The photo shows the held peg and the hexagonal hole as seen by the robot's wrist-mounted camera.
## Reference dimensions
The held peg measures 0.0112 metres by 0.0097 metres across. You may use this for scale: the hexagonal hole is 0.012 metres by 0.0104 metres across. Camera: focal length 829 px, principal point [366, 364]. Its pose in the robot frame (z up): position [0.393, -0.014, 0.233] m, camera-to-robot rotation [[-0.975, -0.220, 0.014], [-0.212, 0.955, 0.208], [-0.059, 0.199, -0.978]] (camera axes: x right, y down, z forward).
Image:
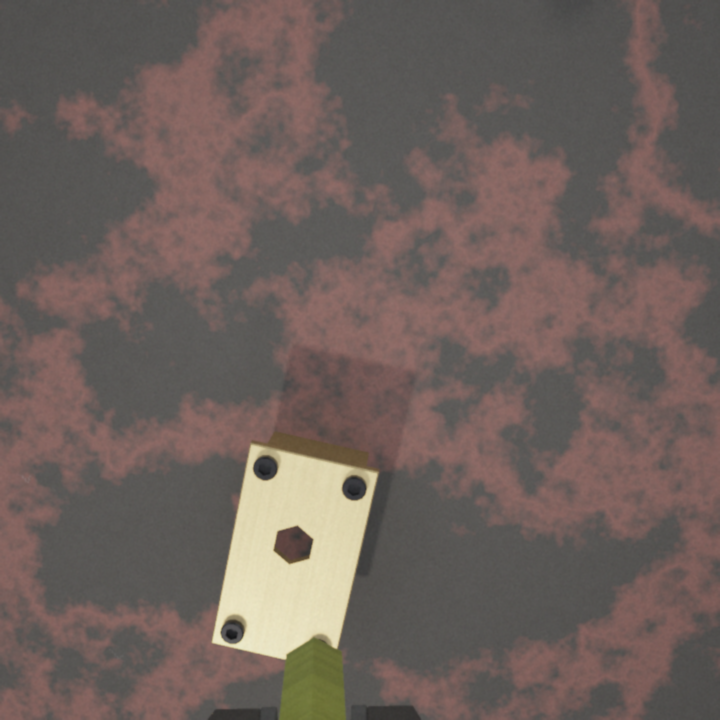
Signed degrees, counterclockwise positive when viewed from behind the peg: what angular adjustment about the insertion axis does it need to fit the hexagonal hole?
-13.7
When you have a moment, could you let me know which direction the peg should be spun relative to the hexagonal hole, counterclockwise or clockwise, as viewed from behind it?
Clockwise
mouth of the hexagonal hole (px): [293, 545]
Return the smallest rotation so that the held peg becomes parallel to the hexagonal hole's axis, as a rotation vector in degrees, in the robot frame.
[-10, 4, 0]
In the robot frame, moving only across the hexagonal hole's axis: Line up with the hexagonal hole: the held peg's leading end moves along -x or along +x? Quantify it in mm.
12.7 mm +x
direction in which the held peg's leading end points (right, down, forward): [-0.05, -0.05, 1.00]
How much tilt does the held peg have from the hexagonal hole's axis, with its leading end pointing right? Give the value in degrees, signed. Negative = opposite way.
-3.8
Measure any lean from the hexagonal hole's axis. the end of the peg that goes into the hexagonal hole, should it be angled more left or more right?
right
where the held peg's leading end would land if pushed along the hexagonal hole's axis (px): [350, 500]
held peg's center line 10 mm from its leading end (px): [314, 694]
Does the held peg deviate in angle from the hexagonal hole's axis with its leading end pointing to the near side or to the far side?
far side
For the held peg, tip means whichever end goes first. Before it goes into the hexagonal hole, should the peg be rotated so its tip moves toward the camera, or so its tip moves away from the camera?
It should be rotated so its tip moves toward the camera.
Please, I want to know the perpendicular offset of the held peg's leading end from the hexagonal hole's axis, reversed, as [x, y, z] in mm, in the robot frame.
[12.7, 16.4, 0.0]
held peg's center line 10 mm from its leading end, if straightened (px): [307, 702]
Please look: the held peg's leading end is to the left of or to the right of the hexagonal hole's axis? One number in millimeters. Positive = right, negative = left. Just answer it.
+11.7
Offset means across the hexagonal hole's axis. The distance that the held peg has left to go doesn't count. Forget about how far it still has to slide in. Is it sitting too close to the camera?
Yes
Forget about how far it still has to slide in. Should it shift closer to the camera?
No
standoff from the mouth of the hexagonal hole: 81.4 mm
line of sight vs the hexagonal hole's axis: 25.2°
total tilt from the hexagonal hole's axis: 10.7°
